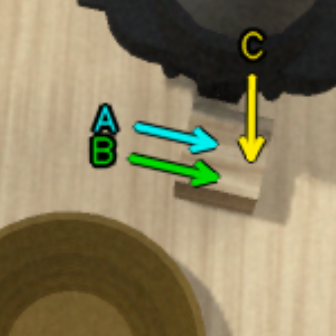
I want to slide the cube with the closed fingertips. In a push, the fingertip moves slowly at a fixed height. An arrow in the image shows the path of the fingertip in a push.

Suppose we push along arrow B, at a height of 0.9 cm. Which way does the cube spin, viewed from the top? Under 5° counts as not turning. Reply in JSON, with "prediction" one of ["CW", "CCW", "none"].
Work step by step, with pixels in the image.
The push goes from [132, 158] to [214, 177].
In the image, it goes mostly right.
The center of mass is at [223, 159]. Projected to the push's height, it's at [222, 163].
The push's line passes below the center of mass.
Pushing right, below the center of mass, turns it counterclockwise.
Answer: {"prediction": "CCW"}
